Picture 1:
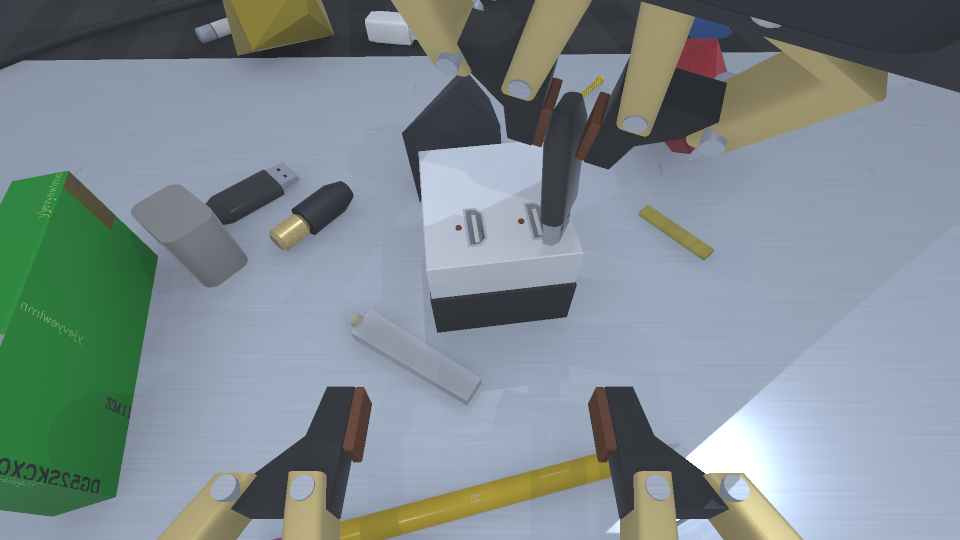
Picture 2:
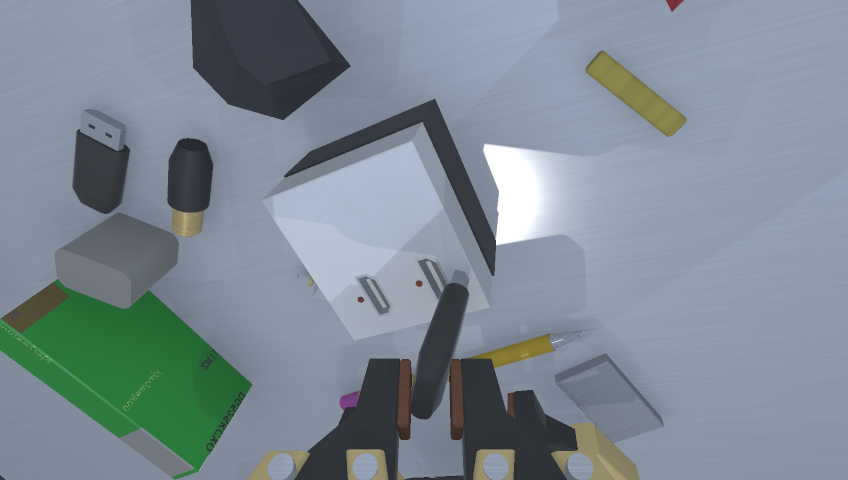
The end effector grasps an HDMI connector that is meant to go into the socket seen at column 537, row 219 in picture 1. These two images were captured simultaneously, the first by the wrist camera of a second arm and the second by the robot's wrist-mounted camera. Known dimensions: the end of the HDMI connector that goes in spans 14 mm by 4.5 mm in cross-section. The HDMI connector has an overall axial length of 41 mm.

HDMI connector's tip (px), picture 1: (557,230)
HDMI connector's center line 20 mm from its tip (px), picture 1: (561,176)
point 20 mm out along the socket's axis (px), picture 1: (544,170)
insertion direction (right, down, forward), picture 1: [0.01, 0.58, 0.81]
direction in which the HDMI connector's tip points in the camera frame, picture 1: [0.08, 0.65, 0.75]
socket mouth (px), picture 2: (435,278)
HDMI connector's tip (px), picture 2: (458,291)
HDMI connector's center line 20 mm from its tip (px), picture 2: (443,336)
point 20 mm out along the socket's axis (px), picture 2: (424,326)
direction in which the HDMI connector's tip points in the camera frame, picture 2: [0.23, -0.44, 0.87]
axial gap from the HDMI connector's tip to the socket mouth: 0.07 cm
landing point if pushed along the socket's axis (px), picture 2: (458,289)
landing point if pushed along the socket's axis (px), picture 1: (556,231)
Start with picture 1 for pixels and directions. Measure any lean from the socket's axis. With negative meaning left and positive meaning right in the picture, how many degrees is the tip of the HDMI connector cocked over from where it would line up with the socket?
5°
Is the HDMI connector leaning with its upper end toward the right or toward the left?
Its upper end is leaning toward the left.
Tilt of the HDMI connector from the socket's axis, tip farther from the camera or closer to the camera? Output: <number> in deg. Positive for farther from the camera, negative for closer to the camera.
-4
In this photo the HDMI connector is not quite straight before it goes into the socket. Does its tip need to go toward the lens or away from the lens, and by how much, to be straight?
Away from the lens, 4°
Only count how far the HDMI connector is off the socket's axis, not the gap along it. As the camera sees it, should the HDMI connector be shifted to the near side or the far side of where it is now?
the far side
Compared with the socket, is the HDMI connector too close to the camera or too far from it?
Too close
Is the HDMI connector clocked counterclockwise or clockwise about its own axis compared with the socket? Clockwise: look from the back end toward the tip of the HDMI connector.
clockwise
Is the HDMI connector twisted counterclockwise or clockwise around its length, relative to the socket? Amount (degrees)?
32° clockwise
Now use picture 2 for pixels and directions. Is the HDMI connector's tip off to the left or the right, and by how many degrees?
The right, 5°
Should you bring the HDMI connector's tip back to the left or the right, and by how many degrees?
The left, 5°
